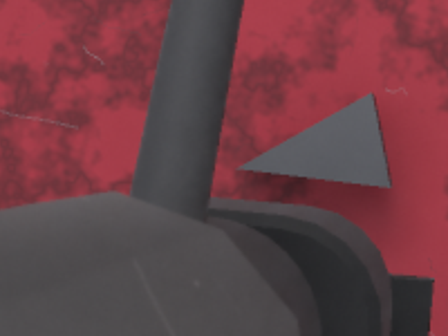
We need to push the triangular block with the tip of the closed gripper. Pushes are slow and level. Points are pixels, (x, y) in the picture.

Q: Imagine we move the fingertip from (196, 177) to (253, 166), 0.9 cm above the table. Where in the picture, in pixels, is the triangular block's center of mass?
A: (335, 149)

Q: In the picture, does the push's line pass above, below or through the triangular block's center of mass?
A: Through it

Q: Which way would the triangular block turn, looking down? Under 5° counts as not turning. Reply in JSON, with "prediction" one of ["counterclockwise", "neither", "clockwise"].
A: {"prediction": "neither"}
